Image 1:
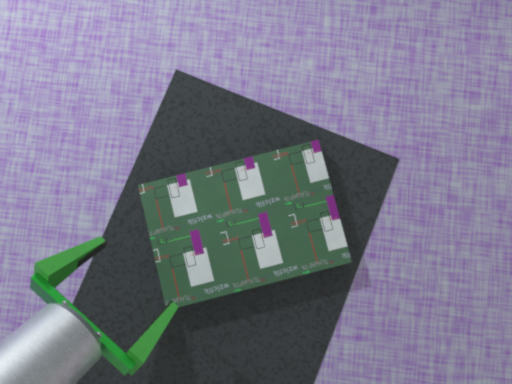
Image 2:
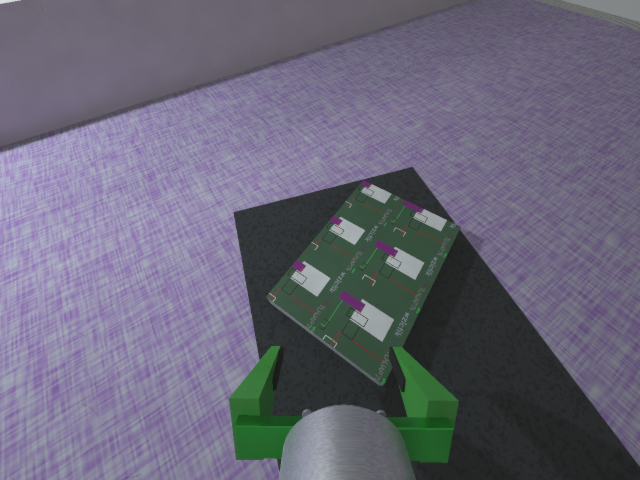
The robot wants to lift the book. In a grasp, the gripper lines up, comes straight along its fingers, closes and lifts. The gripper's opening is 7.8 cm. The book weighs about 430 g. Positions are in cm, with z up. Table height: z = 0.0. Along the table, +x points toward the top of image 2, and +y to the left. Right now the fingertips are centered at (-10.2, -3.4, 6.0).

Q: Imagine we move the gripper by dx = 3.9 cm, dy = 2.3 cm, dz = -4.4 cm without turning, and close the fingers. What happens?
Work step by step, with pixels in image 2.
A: Open fingertips: (269, 312) and (348, 313)
Their height above the table: 1.6 cm
Way in: a finger hits the book at (350, 324).
Answer: A finger hits the book on the way in.

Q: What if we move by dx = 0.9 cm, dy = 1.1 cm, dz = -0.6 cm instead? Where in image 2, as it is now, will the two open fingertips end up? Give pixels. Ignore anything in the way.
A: (271, 339) and (371, 339)

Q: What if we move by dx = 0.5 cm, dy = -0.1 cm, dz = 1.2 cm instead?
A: (282, 341) and (393, 342)

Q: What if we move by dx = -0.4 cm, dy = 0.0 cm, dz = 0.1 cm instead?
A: (282, 357) and (390, 358)

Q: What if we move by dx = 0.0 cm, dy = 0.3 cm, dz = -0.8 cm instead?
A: (281, 352) and (382, 353)

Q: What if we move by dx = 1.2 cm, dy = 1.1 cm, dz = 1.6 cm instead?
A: (265, 329) and (375, 330)

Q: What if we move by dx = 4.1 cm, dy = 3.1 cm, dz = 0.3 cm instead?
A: (248, 295) and (344, 296)

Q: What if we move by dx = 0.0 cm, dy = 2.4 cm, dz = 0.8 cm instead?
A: (248, 349) and (357, 350)
